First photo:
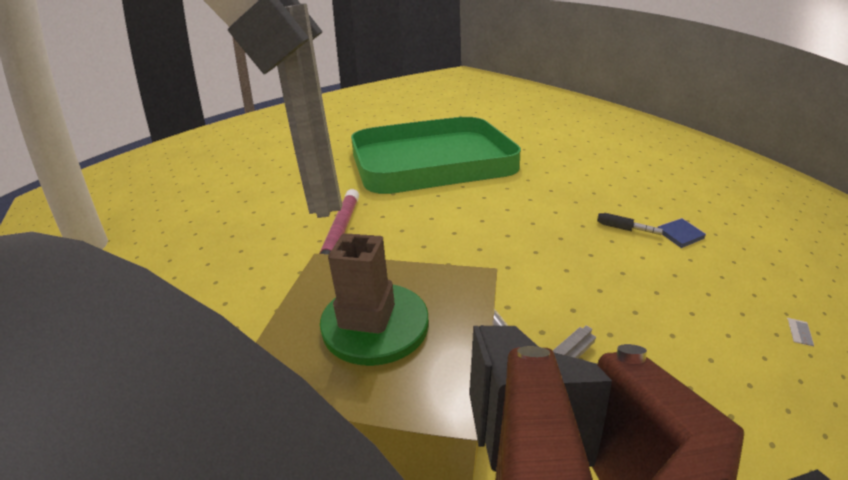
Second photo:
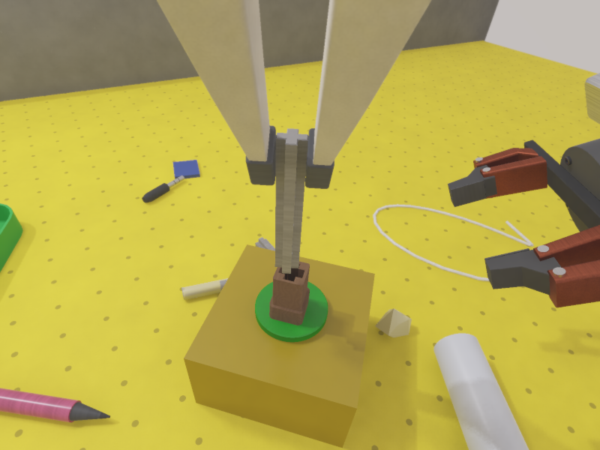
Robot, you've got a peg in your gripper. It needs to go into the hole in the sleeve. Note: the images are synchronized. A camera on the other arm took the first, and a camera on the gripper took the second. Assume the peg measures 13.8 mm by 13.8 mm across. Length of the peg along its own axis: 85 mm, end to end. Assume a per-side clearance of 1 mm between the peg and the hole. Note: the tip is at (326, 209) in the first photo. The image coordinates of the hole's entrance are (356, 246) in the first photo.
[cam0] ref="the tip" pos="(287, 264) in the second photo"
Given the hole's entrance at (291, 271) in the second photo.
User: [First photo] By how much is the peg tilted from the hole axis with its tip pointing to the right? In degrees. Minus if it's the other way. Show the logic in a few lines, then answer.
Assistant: Tip at (326, 209)
50 mm back along its center line: (302, 95)
If it were straight, that would be at (308, 94)
The difference has a component of 6.1 px to the left
At about 2.63 px/mm, that's 6.1 / 2.63 = 2.3 mm
Its upper end leans asin(2.3 / 50) = 3° that way, so its tip points to the right
Answer: 3
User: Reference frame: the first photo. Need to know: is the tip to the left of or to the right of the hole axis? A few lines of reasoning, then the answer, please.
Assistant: Tip at (326, 209), hole at (356, 246)
Gap along the axis ≈ 17.2 mm
Pushed straight in, it lands at (332, 243)
Its miss has a component of 23.2 px to the left
Scale that way ≈ 2.27 px/mm
Offset = 23.2 / 2.27 = 10.2 mm
Answer: Left
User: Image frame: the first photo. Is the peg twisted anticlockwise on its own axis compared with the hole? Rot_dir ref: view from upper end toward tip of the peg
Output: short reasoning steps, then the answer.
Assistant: Across its tip, its midline runs from (311, 211) to (340, 208)
Matched to the hole, that would run from (312, 209) to (340, 210)
So it's rolled about 13° anticlockwise
Answer: Yes
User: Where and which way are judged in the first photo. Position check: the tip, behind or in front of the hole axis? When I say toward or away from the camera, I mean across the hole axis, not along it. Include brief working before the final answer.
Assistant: The first photo: tip at (326, 209), hole at (356, 246)
The second photo: tip at (287, 264), hole at (291, 271)
Let g be the gap along the axis, d the offset away from the first photo's camera, and s the offset to the right in the first photo
s ≈ -10.2 mm
In the first photo it looks 17.2 mm out along the axis: 0.84 g + 0.54 d + 0.02 s = 17.2
In the second photo it looks -3.1 mm across the axis (right is positive): -0.98 d - 0.21 s = -3.1
Solving: g = 17.3 mm, d = 5.3 mm
Answer: Behind
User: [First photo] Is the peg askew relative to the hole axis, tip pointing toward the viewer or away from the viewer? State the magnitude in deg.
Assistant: Toward, 1°
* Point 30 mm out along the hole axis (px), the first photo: (347, 184)
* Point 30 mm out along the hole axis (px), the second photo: (294, 236)
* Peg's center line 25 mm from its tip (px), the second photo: (288, 234)
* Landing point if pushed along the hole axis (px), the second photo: (286, 283)
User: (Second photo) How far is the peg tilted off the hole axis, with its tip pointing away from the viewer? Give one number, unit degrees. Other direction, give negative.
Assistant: 3
